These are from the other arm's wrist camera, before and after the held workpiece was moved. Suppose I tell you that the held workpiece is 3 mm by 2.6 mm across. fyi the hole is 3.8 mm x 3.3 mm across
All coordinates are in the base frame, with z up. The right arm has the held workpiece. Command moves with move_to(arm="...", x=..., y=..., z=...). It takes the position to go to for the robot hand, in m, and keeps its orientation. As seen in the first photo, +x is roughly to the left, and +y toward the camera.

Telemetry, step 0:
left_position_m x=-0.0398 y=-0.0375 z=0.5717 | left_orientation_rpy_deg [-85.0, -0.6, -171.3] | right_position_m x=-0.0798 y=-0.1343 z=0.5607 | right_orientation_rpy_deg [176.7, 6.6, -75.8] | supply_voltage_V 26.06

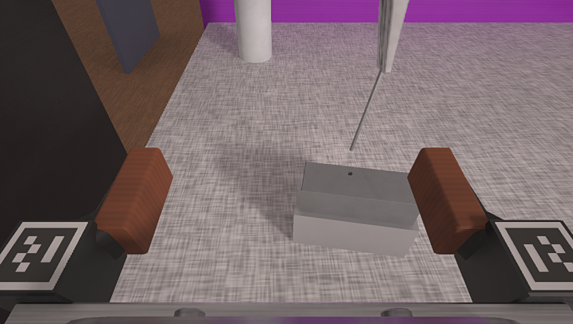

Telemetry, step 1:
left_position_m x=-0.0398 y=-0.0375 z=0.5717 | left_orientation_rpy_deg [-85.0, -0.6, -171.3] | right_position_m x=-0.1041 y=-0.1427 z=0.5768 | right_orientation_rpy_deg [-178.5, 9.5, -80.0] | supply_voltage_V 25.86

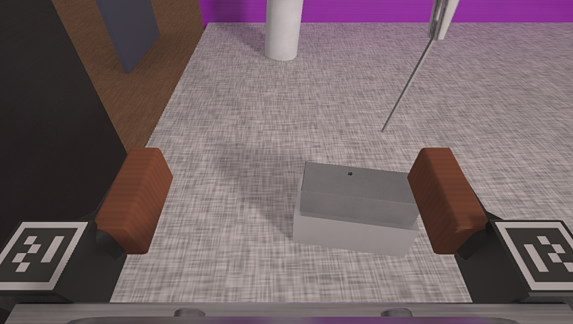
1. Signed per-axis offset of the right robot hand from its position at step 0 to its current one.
x=-0.0243 y=-0.0084 z=0.0161

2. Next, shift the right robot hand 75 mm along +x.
move_to(arm="right", x=-0.0291, y=-0.1427, z=0.5768)
